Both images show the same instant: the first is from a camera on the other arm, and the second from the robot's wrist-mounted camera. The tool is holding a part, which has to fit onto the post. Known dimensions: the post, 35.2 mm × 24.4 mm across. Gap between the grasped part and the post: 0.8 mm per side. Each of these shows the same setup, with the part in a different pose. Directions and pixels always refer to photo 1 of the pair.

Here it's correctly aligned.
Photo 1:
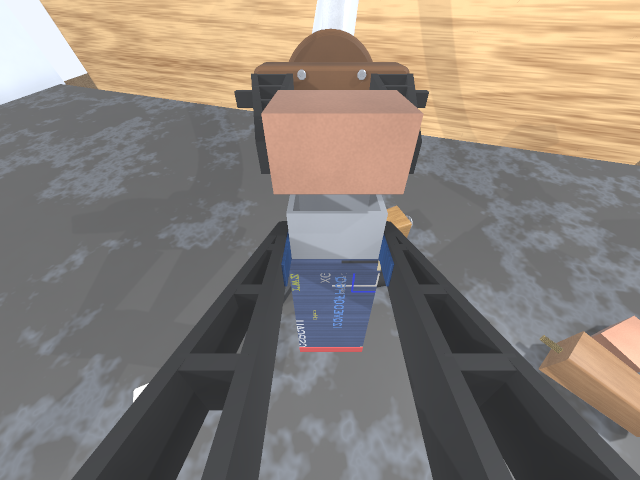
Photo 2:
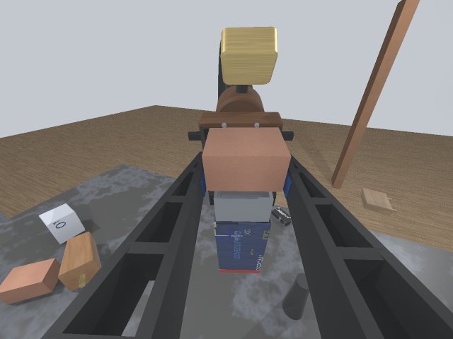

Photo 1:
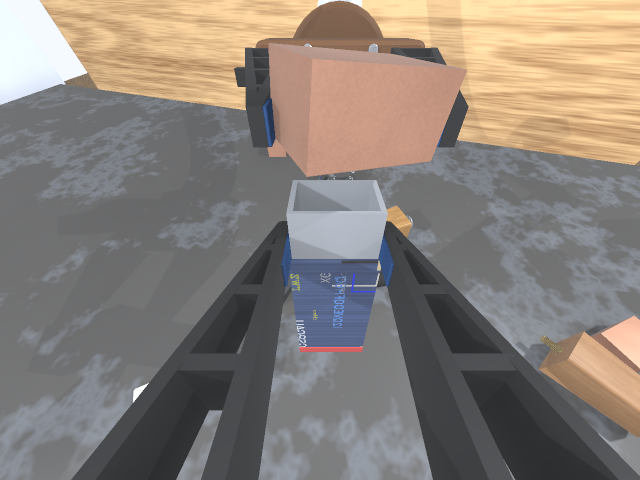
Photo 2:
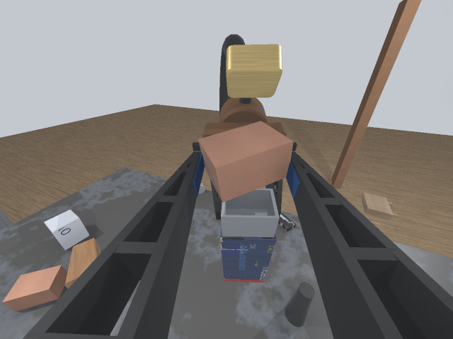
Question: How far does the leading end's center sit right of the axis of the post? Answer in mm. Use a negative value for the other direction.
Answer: 3.7
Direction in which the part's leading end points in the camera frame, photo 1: [-0.09, 0.75, 0.66]

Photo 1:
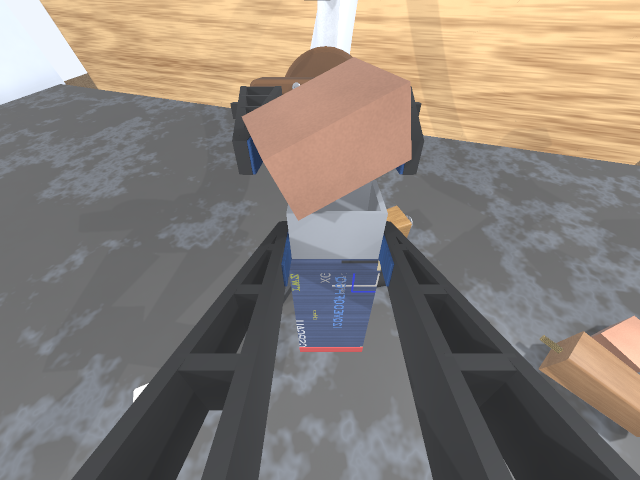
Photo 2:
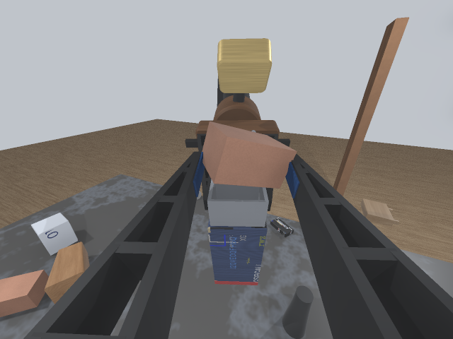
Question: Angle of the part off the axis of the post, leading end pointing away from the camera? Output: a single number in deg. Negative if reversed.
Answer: 14
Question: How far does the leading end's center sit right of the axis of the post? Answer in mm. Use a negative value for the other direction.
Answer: -0.4
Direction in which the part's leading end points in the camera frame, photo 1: [0.29, 0.56, 0.78]

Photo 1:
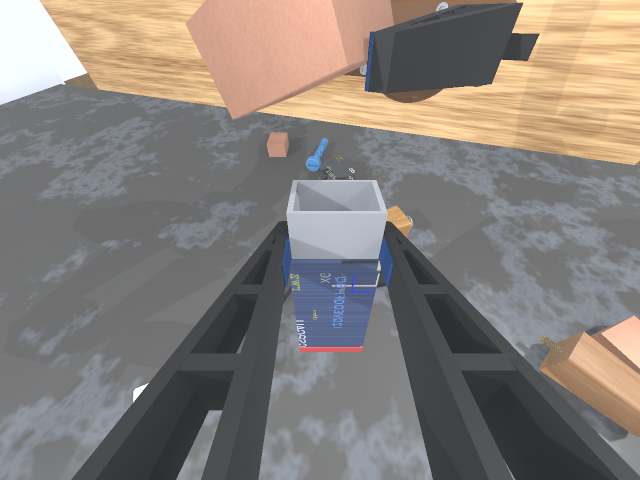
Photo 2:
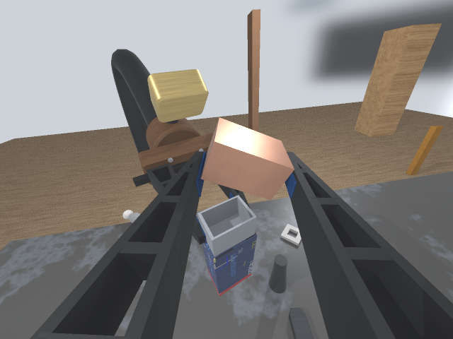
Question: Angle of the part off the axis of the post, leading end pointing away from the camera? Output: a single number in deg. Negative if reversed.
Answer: -10
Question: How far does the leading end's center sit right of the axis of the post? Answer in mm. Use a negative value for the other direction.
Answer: -8.1
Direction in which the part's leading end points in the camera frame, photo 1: [0.34, 0.80, 0.49]

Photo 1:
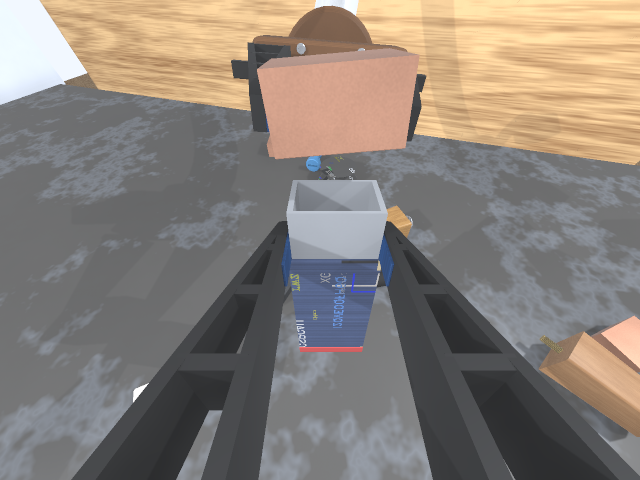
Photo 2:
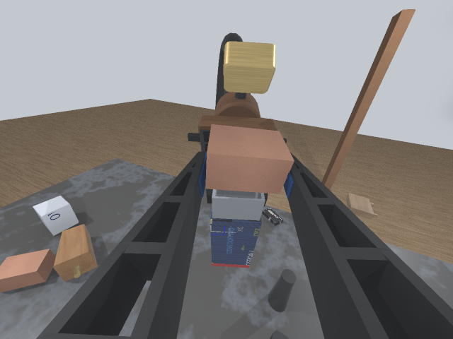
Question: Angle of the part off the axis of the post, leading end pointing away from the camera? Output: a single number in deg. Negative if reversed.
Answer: 0
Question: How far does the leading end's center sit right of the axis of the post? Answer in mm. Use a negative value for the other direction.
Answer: -0.7
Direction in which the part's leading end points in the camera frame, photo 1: [0.07, 0.75, 0.66]

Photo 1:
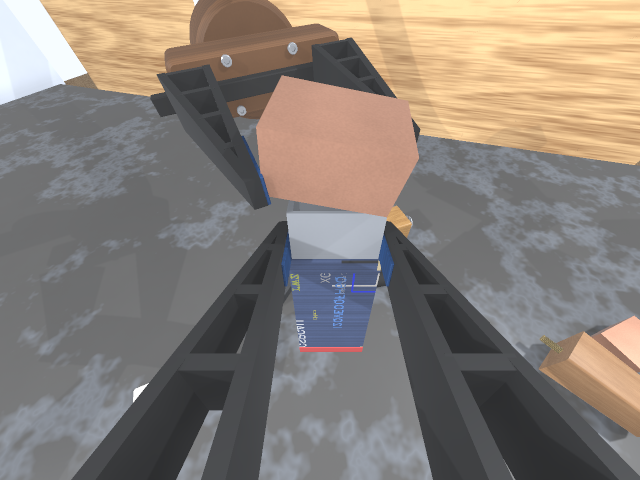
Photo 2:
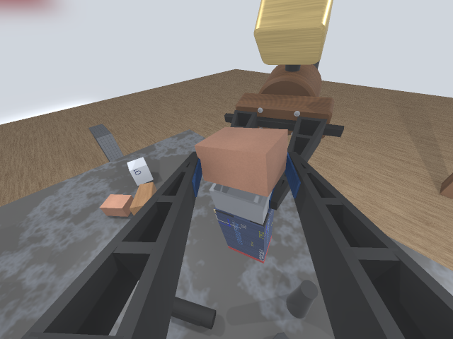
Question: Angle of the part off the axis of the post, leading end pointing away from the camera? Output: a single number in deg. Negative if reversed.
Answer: 14
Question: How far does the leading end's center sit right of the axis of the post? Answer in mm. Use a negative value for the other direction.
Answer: -2.4
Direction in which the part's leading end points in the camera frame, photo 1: [-0.13, 0.56, 0.82]
